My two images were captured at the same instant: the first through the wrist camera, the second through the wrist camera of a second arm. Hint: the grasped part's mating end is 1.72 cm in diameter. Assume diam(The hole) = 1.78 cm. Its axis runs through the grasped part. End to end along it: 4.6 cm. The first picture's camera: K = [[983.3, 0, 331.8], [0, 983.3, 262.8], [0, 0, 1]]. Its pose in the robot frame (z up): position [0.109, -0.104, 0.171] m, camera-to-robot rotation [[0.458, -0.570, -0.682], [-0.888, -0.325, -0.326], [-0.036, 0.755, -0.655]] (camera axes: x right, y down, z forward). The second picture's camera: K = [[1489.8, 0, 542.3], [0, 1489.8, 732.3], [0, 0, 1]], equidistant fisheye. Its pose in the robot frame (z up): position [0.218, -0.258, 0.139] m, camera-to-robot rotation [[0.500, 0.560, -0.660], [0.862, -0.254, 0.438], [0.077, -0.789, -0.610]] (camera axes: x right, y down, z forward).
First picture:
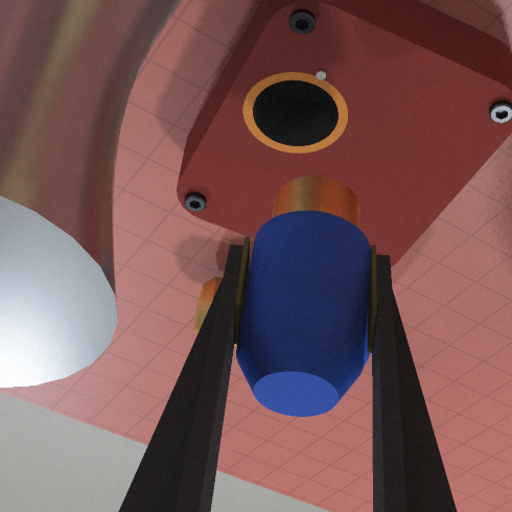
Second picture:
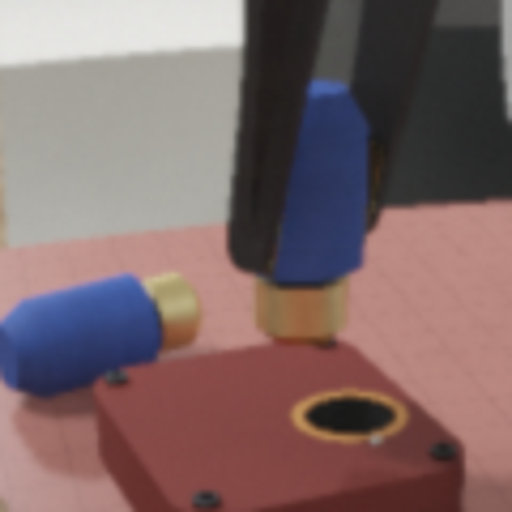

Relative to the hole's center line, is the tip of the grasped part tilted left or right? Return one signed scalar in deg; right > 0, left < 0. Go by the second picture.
0

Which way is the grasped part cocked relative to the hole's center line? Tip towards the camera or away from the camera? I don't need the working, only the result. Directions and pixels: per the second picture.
Towards

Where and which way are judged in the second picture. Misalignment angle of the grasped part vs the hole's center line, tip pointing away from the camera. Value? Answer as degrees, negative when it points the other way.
-3

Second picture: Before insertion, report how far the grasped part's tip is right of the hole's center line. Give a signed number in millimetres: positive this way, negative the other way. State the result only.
-9.2

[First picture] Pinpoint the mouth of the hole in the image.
(295, 114)

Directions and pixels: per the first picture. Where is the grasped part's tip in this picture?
(318, 196)

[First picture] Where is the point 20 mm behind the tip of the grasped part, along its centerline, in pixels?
(309, 274)

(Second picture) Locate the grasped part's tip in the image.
(301, 335)

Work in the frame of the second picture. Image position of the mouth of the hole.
(350, 415)

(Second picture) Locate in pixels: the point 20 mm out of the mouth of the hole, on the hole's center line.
(351, 317)

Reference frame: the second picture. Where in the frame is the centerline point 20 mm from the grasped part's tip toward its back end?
(302, 231)

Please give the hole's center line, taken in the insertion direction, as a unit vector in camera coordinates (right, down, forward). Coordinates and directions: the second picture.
[-0.08, 0.79, 0.61]

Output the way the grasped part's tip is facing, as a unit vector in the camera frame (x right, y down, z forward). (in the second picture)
[-0.07, 0.82, 0.57]

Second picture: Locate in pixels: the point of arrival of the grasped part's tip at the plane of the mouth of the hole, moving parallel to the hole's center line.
(301, 414)

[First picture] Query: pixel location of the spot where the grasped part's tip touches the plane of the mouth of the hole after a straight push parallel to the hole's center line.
(321, 142)

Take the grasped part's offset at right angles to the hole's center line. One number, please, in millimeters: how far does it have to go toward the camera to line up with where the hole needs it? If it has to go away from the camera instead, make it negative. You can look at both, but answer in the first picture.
+7.1 mm

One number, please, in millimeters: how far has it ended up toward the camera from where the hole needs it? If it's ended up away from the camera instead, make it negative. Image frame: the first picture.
-7.1 mm

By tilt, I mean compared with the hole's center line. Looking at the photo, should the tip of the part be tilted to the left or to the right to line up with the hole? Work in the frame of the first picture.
To the left.
